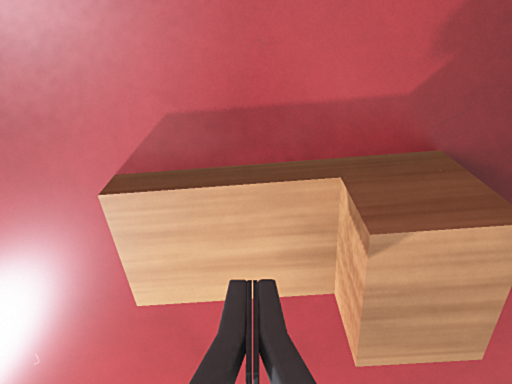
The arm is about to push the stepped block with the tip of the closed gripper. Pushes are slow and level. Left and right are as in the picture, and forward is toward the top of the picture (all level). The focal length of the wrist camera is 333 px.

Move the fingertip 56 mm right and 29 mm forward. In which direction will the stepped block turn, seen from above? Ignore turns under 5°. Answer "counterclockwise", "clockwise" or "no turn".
clockwise
